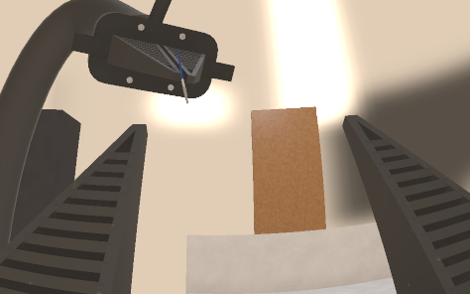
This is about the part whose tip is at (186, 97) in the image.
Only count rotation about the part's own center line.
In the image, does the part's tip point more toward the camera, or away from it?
Toward
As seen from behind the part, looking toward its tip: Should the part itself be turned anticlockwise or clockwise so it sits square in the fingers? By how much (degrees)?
Anticlockwise, 30 degrees
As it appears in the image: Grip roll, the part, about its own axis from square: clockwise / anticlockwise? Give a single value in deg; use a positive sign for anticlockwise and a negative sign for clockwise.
30
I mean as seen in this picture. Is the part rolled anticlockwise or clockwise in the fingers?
Anticlockwise
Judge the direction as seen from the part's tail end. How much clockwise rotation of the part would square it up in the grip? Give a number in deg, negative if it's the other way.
-30
